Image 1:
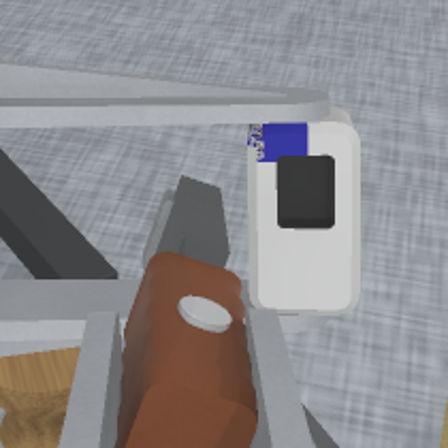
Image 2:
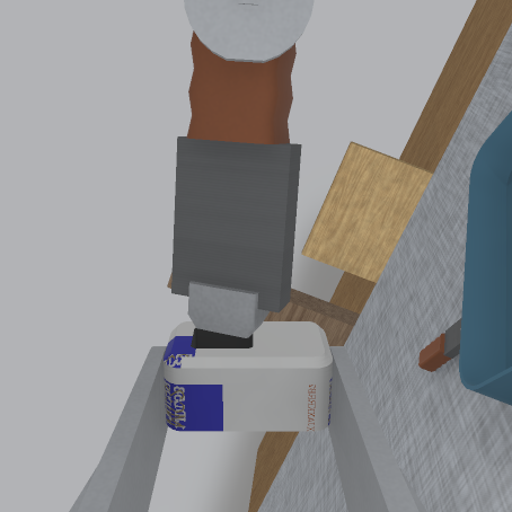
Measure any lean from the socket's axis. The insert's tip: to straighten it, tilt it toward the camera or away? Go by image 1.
Away, by 3°.
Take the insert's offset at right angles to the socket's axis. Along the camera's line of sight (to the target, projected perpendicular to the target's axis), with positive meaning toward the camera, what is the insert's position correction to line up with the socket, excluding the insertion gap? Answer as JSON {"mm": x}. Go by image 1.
{"mm": 3.6}
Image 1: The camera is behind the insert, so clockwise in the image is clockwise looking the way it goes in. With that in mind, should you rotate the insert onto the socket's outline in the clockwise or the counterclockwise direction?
Rotate it in the counterclockwise direction.
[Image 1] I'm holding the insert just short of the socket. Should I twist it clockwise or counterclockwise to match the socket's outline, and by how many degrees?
Counterclockwise, 20 degrees.
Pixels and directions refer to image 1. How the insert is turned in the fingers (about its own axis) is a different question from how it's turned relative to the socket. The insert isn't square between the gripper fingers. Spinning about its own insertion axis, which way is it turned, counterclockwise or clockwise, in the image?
clockwise
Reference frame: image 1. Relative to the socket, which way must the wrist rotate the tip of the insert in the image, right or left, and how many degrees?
Right, 5 degrees
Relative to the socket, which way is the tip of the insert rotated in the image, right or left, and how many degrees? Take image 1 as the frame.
Left, 5 degrees
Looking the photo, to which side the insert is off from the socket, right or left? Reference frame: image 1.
Left
